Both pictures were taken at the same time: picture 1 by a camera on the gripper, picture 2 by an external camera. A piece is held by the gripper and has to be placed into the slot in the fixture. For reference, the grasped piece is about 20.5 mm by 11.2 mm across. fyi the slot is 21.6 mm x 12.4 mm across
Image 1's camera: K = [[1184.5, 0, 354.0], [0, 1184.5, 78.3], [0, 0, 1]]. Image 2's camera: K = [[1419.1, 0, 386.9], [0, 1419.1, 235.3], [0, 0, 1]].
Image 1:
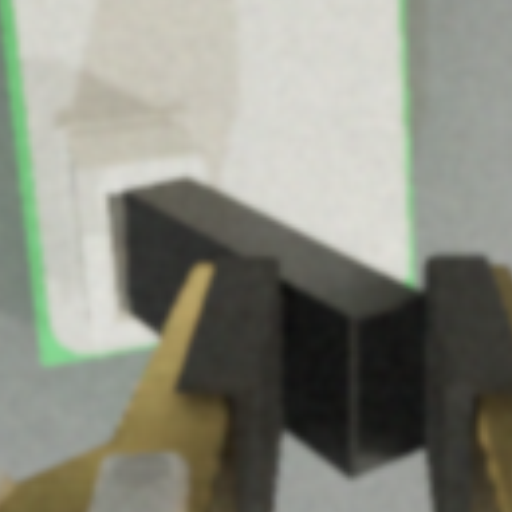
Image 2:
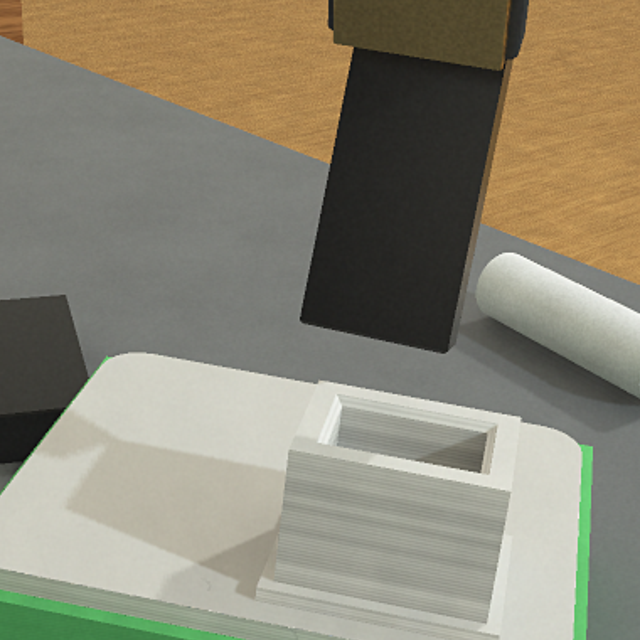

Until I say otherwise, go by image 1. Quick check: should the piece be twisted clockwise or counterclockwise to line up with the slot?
counterclockwise
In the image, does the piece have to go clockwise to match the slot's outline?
No.
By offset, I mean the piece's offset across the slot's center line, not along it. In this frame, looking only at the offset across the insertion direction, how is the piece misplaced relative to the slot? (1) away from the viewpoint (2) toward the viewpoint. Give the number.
2
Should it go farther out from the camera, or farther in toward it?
Farther out from the camera, 6.1 mm.
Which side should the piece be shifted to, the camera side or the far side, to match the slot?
The far side, 6.1 mm.
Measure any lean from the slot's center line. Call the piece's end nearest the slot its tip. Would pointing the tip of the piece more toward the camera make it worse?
Yes
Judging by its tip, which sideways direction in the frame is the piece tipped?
Left
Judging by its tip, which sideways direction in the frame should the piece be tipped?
Right
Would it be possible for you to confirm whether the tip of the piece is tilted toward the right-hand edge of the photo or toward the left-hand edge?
It is tilted toward the left-hand edge.
